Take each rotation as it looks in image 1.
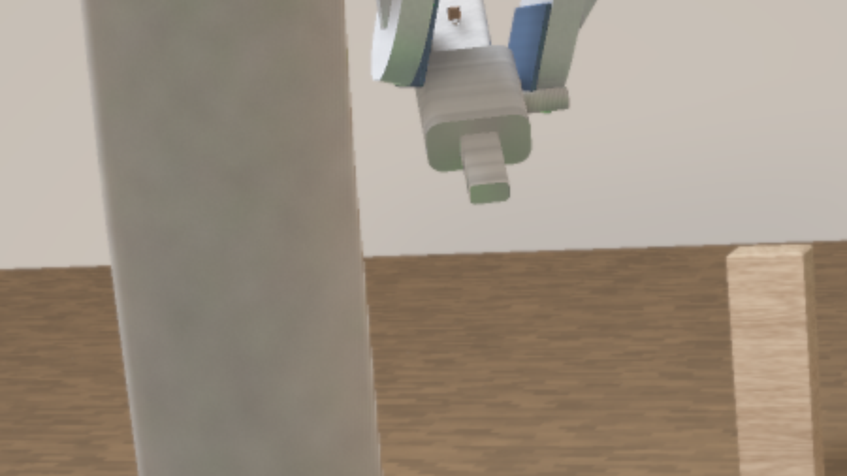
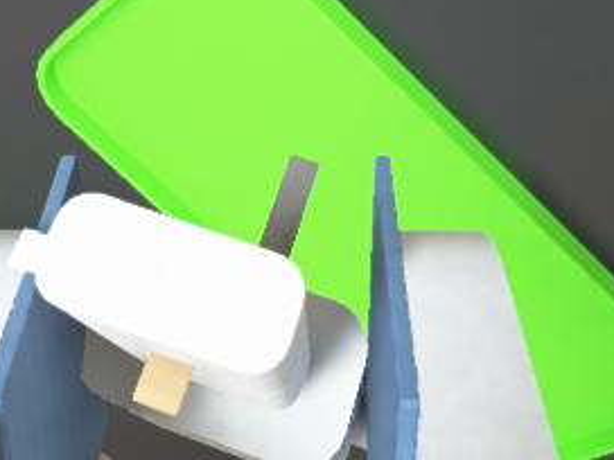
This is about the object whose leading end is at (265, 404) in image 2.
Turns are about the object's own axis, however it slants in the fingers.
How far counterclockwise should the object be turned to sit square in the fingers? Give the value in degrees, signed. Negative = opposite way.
-19

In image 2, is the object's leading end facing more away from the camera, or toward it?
away

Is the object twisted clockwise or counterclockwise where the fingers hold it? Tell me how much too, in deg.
counterclockwise, 19 deg
